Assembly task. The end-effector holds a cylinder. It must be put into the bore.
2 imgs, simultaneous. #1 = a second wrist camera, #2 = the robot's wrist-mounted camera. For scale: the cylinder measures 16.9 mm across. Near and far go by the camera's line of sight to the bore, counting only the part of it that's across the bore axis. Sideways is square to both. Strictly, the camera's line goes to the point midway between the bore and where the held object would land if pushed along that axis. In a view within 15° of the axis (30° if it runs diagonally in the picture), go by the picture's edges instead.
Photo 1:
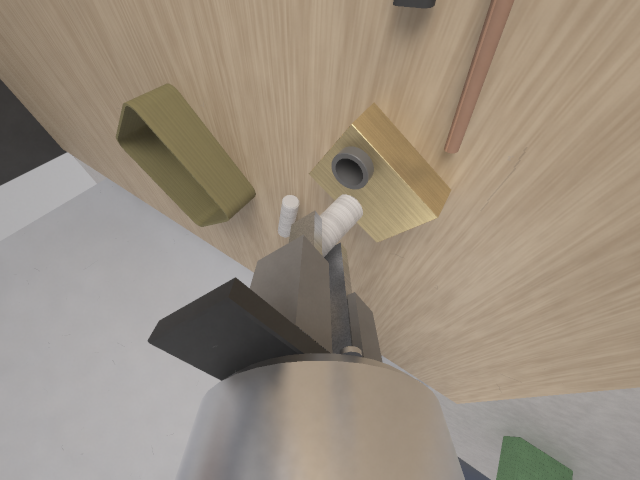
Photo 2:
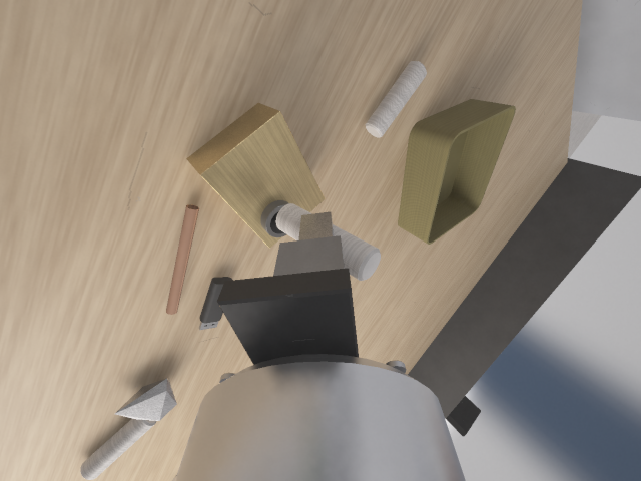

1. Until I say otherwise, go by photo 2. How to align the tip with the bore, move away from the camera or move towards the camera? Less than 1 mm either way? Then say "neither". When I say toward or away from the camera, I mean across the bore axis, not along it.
Away
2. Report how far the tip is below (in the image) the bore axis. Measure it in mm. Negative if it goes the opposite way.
-3.8
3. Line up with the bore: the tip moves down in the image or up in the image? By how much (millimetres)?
Down, 3.8 mm
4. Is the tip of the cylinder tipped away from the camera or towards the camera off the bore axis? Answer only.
Towards
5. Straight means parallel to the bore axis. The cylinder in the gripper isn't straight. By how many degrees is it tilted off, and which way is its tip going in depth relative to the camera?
5°, tip toward the camera
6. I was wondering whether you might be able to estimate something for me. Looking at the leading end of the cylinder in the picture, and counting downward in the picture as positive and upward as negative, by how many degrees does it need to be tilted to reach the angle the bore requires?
-9°
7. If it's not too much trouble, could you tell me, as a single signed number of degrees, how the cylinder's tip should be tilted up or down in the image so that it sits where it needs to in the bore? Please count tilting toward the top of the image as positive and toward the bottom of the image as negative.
+9°
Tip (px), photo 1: (352, 205)
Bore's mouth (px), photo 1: (348, 172)
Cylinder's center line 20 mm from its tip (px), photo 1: (329, 228)
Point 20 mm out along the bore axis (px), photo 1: (331, 192)
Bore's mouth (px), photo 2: (282, 222)
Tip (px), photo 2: (286, 216)
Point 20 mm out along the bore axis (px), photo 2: (299, 237)
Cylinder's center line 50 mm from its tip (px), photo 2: (354, 256)
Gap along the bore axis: 13.8 mm
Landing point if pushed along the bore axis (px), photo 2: (274, 206)
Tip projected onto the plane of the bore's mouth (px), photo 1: (363, 190)
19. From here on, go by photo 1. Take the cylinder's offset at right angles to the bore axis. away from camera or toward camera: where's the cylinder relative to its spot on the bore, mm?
away from camera, 3.9 mm
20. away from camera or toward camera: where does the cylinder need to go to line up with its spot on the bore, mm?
toward camera, 3.9 mm
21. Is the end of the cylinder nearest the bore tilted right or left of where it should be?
right
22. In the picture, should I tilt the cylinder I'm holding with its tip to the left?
Yes
